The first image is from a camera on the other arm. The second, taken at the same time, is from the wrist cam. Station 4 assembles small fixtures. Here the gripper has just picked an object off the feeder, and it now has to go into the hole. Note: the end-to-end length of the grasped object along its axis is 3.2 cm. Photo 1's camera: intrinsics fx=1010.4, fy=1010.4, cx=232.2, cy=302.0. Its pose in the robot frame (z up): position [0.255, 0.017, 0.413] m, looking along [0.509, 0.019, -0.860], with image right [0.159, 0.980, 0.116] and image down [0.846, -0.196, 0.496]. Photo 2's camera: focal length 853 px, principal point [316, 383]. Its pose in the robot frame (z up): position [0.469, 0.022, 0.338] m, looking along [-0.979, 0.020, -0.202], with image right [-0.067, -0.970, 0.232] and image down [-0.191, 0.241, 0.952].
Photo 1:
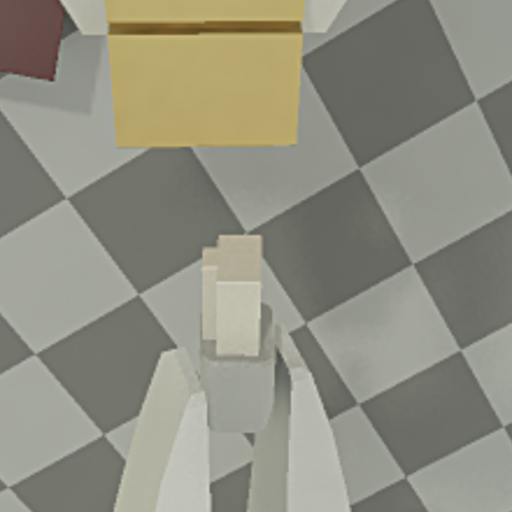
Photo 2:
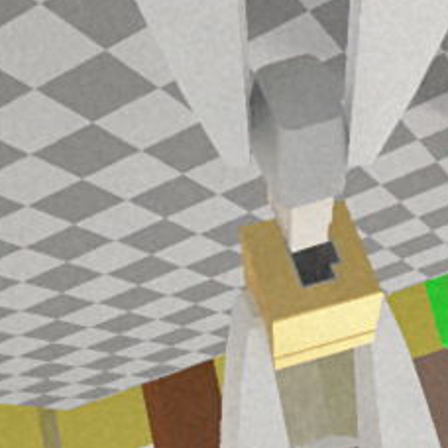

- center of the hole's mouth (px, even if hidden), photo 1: [204, 101]
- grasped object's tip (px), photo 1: [239, 257]
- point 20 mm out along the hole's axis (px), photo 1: [205, 217]
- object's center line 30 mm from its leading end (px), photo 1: [236, 395]
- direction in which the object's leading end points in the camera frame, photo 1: [0.01, -0.75, -0.66]
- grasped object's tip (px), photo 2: [297, 221]
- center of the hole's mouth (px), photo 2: [309, 258]
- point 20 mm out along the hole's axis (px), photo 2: [312, 199]
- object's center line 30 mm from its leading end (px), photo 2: [299, 102]
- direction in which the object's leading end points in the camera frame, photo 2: [-0.03, 0.41, 0.91]
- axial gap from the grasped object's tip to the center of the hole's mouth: 23.1 mm
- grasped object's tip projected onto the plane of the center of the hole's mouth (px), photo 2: [296, 288]
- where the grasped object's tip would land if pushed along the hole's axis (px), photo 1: [241, 123]
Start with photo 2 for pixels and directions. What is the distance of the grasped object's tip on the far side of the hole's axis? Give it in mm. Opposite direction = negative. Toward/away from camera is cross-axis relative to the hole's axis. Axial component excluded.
-7.1
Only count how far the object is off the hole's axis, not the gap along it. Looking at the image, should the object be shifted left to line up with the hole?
No
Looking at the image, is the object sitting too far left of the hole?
Yes
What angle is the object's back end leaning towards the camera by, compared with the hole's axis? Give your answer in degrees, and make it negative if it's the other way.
0
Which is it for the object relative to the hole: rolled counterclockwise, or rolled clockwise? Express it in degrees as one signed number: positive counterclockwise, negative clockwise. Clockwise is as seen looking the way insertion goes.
+3
